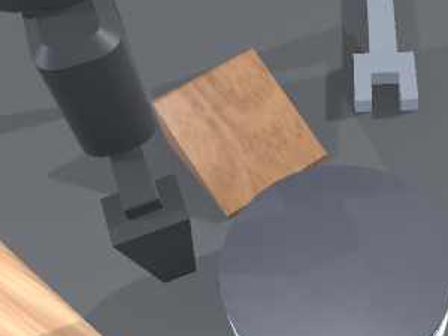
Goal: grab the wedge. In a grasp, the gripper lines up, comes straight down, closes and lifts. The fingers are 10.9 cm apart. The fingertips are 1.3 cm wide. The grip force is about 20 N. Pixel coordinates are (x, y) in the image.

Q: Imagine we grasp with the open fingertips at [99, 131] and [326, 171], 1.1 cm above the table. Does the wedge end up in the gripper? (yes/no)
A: no
